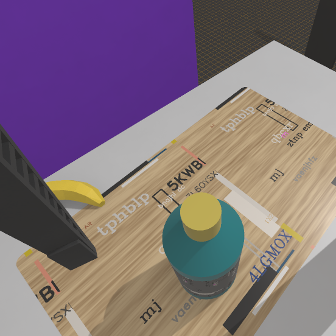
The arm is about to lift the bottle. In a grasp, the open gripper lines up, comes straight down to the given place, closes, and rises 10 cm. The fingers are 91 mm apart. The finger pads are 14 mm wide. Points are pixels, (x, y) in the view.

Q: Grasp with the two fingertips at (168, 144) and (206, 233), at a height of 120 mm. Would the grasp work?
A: No.
